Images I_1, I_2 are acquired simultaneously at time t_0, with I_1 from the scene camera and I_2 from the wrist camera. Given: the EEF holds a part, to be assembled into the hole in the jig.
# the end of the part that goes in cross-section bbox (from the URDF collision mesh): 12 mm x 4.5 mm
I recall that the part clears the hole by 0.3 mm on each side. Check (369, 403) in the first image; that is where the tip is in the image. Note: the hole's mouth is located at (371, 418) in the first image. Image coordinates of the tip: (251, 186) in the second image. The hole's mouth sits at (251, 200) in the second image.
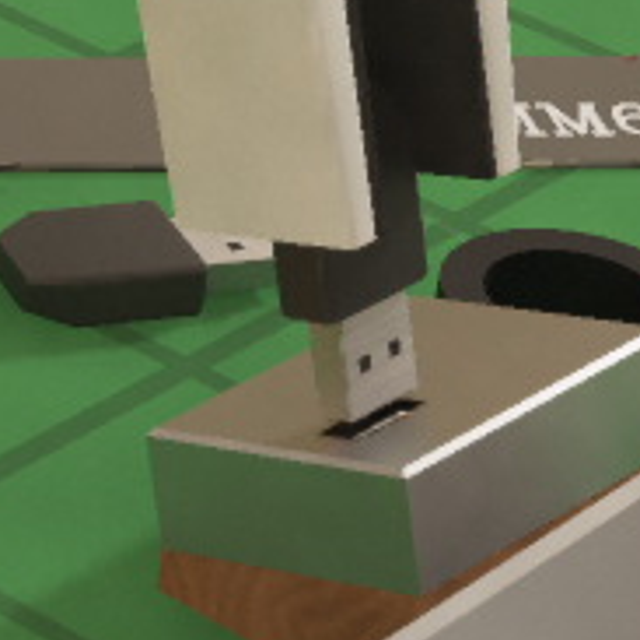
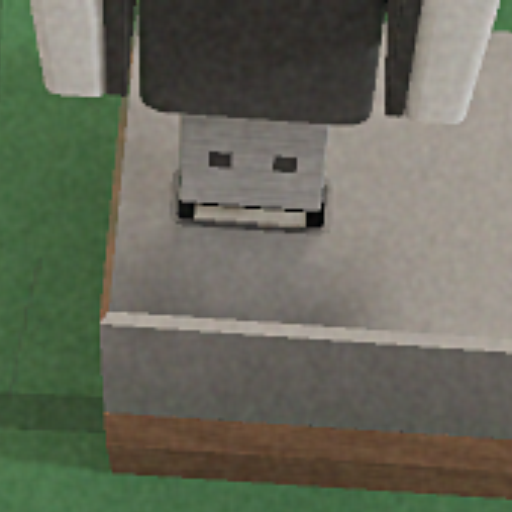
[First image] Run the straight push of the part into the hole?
Yes. It's lined up and straight, so push it straight in.
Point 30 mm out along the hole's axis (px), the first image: (338, 152)
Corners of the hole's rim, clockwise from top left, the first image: (317, 434), (387, 396), (426, 402), (355, 440)
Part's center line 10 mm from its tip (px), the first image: (358, 315)
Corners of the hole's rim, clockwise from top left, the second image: (179, 171), (325, 182), (324, 230), (175, 219)
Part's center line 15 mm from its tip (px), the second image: (258, 58)
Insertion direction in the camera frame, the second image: [-0.07, 0.40, 0.91]
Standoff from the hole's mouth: 1.7 mm
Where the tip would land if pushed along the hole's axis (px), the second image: (250, 200)
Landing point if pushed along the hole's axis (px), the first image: (371, 418)
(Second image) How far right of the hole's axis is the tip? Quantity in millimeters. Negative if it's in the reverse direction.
-0.1
